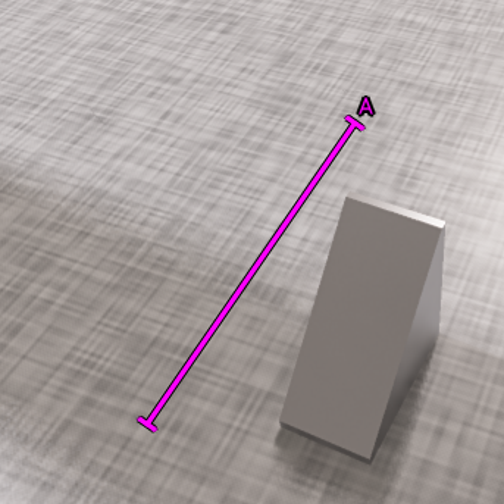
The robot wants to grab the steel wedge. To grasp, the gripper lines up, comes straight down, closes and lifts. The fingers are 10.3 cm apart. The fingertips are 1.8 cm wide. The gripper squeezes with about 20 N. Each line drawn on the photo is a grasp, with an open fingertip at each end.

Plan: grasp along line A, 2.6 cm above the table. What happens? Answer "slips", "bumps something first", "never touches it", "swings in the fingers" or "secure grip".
never touches it
